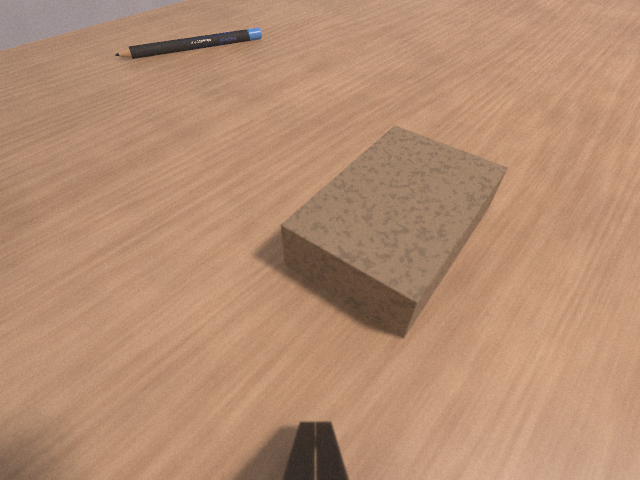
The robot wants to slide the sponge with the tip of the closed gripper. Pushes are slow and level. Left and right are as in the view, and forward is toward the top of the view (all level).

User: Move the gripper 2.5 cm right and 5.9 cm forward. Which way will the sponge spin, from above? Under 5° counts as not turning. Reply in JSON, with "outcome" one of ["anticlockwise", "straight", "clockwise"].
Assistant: {"outcome": "straight"}
